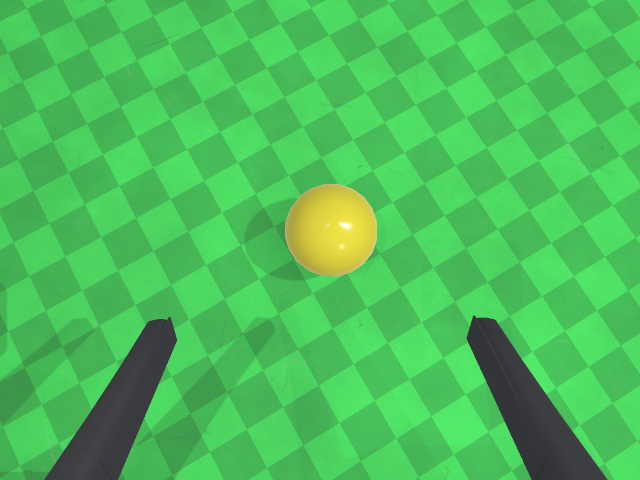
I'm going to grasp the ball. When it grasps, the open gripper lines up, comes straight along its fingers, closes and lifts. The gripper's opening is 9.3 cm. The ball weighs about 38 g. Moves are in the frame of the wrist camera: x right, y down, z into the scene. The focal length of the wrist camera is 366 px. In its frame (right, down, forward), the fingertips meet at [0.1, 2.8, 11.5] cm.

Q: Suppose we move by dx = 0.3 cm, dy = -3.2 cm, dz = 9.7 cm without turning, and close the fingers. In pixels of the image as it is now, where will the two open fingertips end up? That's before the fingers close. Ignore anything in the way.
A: [246, 233] and [406, 232]

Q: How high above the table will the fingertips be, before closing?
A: 1.1 cm

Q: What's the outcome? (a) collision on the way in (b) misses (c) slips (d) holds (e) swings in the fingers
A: d

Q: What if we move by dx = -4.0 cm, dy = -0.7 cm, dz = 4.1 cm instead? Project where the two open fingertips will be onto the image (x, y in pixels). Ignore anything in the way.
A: [117, 288] and [336, 287]

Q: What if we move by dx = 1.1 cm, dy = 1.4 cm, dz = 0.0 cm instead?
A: [208, 374] and [503, 372]

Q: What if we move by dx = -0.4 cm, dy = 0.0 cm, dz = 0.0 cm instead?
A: [159, 328] and [455, 327]
